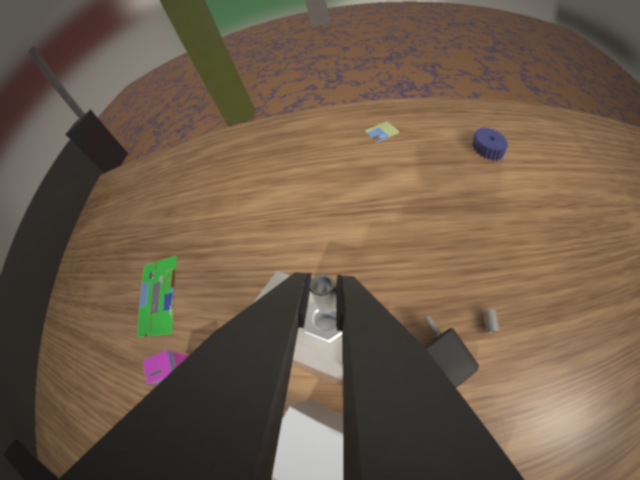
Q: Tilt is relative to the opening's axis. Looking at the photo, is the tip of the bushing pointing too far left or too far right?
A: It's pointing too far right.

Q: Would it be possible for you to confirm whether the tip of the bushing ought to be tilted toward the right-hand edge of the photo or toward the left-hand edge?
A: It ought to be tilted toward the left-hand edge.

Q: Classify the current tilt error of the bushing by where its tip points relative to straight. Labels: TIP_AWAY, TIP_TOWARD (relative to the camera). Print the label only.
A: TIP_AWAY

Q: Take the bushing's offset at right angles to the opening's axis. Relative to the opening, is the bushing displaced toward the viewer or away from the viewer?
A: Away from the viewer

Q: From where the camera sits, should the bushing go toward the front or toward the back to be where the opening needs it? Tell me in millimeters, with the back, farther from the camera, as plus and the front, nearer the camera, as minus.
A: -1 mm

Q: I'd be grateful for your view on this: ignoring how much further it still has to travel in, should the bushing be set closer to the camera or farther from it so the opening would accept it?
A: closer

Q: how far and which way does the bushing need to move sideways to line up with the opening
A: 1 mm left
